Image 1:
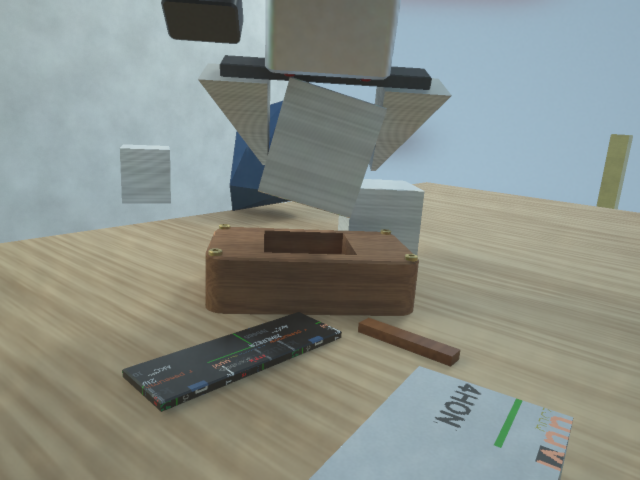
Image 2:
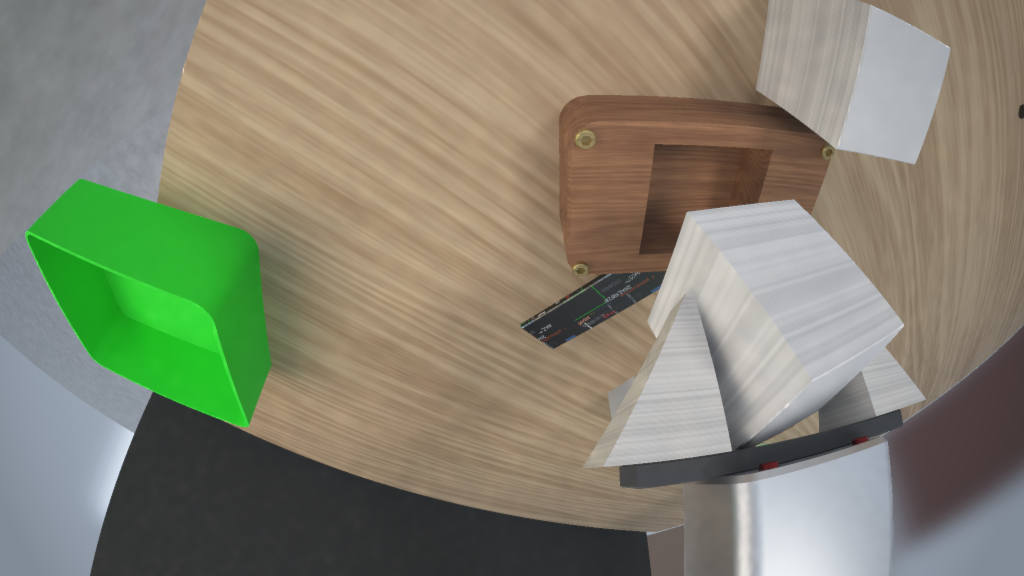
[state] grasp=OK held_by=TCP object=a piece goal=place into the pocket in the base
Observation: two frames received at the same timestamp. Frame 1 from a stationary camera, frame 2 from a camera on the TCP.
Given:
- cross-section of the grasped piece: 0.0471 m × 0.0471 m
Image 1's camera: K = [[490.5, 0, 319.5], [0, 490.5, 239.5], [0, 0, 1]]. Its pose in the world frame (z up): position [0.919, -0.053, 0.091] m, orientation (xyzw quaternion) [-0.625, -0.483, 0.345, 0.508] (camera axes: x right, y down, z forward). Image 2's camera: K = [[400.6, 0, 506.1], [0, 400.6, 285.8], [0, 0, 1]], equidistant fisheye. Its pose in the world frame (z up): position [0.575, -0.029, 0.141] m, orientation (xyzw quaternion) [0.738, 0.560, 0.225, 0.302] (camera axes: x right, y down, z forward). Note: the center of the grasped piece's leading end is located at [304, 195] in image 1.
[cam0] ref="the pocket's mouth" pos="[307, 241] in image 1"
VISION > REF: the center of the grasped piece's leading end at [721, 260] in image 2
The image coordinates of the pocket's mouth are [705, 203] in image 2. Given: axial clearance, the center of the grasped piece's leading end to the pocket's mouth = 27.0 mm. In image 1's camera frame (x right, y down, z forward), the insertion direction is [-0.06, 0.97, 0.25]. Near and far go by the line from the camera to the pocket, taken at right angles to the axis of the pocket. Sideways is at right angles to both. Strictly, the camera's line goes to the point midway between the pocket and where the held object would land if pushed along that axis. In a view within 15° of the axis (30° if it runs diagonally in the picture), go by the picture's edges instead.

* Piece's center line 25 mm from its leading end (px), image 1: [318, 150]
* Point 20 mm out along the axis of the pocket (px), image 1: [309, 206]
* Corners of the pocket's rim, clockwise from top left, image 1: [264, 230], [343, 232], [357, 255], [264, 252]
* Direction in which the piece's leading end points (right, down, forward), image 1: [-0.30, 0.91, 0.27]
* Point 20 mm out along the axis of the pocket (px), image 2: [726, 236]
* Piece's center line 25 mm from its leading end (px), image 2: [763, 317]
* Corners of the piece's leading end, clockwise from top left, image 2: [686, 210], [793, 198], [744, 294], [646, 320]
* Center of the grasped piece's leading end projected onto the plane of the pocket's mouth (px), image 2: [694, 214]
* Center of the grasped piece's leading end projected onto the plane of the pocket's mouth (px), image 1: [301, 243]
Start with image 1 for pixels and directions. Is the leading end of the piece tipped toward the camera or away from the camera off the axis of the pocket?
Away
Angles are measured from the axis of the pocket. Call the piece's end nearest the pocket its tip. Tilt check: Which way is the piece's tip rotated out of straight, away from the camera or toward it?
The tip is rotated 3° away from the camera.
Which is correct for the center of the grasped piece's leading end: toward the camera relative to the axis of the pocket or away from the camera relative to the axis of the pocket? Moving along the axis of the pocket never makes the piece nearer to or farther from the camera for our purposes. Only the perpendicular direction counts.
Toward
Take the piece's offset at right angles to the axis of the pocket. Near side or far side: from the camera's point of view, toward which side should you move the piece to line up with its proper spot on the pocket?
Far side
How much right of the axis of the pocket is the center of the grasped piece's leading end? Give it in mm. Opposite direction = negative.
-3.1
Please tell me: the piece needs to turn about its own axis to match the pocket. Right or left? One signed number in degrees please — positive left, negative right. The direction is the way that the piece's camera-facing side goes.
-4
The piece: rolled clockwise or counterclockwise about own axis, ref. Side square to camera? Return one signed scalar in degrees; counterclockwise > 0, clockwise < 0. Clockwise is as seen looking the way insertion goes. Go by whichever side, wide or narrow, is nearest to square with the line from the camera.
4
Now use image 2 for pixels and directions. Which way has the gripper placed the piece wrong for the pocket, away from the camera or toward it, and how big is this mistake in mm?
Away from the camera, 1.5 mm.
